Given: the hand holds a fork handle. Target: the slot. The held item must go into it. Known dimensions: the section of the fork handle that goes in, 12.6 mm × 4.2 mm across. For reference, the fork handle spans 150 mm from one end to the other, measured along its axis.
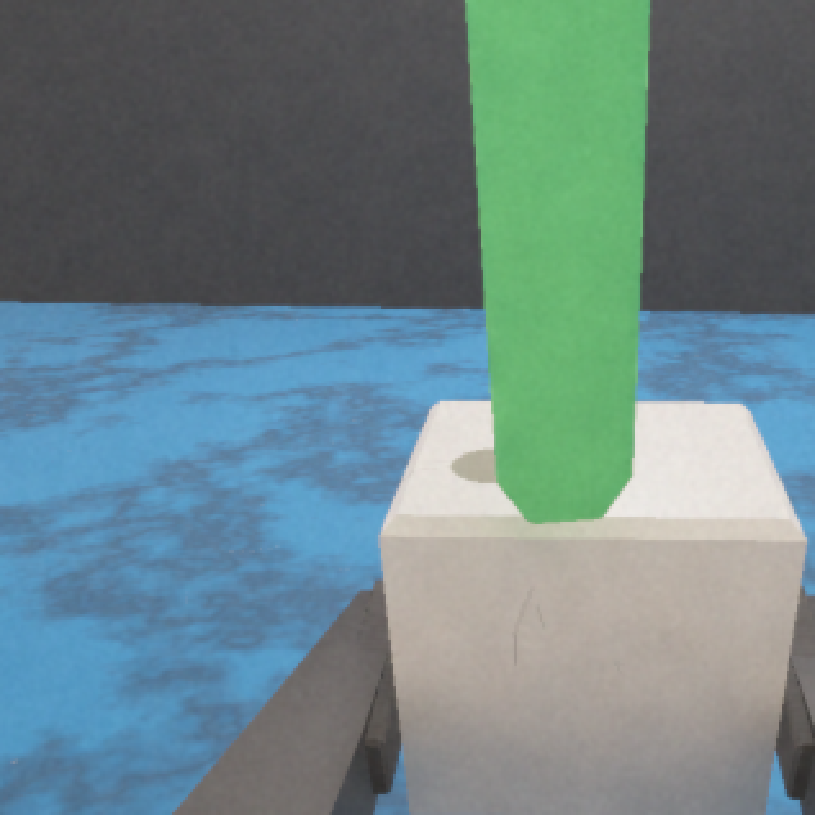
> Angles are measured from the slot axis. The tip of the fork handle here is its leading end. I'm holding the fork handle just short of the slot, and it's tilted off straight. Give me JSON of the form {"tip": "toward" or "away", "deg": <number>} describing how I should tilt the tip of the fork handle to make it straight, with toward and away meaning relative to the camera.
{"tip": "toward", "deg": 5}

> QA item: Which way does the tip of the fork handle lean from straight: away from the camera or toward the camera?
The tip leans 5° away from the camera.

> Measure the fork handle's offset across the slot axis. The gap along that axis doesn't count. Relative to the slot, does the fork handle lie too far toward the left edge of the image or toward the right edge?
It lies too far toward the right edge.

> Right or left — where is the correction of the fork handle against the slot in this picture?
Left

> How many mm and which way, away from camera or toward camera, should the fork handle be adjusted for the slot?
19.7 mm away from the camera.

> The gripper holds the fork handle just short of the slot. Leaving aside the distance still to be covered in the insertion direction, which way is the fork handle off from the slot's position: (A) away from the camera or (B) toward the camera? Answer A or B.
B

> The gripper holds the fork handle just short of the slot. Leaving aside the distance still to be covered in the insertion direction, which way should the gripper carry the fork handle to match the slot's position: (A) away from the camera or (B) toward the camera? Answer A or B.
A

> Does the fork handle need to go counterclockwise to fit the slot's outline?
No

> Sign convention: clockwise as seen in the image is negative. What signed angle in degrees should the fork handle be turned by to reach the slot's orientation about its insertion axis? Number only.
-9

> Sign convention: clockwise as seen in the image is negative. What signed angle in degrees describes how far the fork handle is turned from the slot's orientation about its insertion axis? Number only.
9
